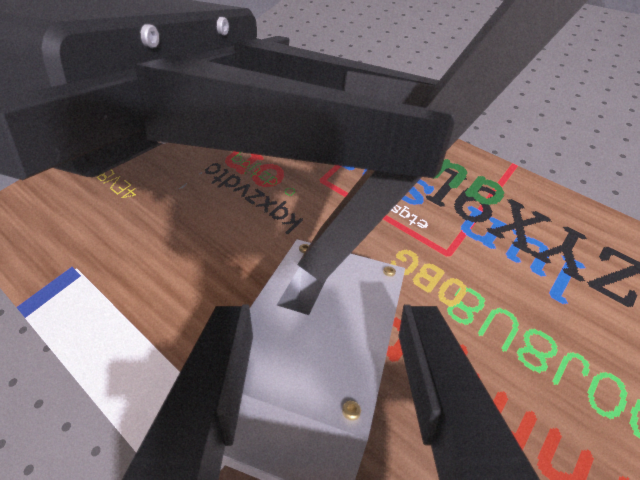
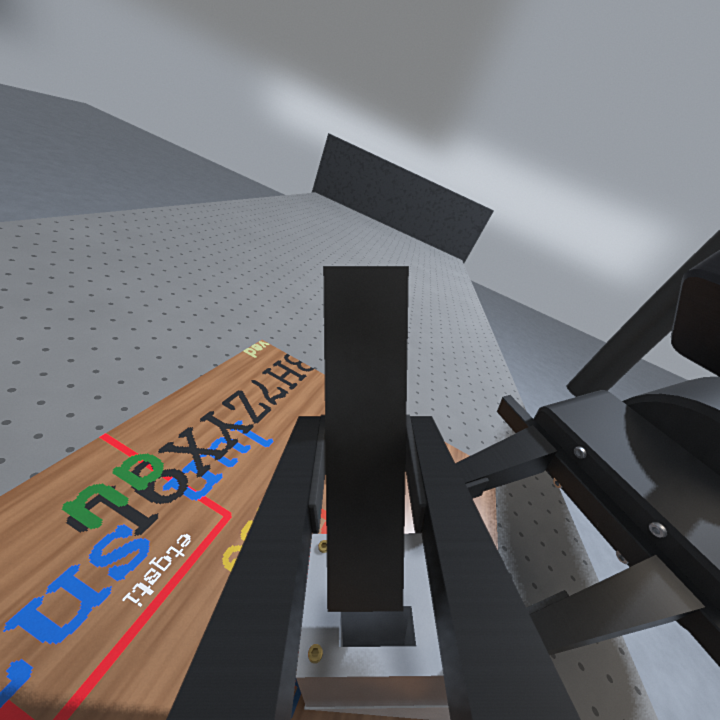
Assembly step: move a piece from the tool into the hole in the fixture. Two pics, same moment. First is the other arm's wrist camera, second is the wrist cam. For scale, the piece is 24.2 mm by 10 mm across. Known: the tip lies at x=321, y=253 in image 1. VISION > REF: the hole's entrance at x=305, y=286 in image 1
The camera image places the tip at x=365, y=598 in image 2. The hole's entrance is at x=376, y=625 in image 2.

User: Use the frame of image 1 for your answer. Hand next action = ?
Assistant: Swing the piece's tail end 25.8° to the left and 7.3° further from the camera, pivoting on its tip. Move the piece 0.0042 m to the left and 0.0032 m nearer to the camera. Then slide it straight in.
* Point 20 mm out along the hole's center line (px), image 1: x=310, y=239
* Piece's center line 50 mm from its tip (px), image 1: x=419, y=139
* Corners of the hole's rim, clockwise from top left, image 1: x=302, y=261, x=331, y=269, x=309, y=315, x=276, y=305
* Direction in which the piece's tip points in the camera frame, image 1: [-0.51, 0.62, 0.59]
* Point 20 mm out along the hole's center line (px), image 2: x=378, y=600
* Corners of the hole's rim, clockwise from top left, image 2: x=340, y=606, x=411, y=605, x=416, y=646, x=338, y=647
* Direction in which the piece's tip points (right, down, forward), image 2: [0.00, 0.99, 0.11]
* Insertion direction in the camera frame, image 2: [0.00, 0.84, 0.55]
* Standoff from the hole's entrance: 0.0127 m
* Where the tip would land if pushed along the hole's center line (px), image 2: x=364, y=614
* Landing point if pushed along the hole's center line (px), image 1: x=317, y=281
